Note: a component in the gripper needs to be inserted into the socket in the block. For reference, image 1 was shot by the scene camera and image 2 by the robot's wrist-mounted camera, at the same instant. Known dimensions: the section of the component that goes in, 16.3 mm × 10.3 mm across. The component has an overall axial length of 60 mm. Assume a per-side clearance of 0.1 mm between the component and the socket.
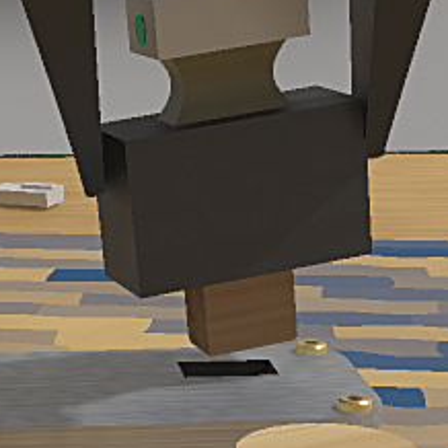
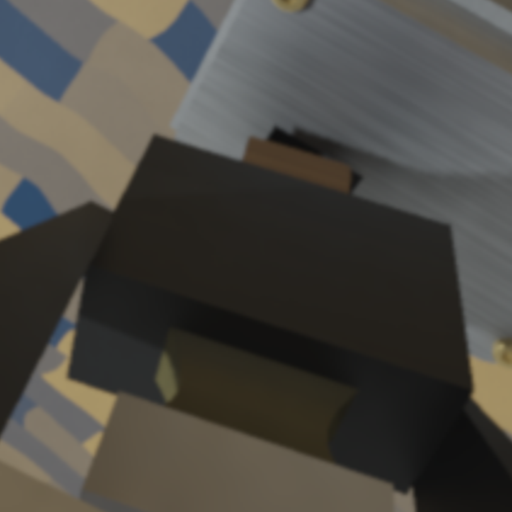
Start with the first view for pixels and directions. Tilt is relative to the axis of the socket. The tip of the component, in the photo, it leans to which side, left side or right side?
right
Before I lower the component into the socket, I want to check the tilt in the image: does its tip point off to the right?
Yes
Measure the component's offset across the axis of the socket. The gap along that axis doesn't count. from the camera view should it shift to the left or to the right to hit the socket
to the left
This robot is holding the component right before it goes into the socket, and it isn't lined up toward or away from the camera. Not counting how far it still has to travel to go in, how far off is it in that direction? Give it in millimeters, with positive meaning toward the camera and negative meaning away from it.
+1.6 mm
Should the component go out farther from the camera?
Yes
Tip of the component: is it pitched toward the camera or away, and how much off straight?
Away, 2°
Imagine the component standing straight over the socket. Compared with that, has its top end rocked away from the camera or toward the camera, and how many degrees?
Toward the camera, 2 degrees.
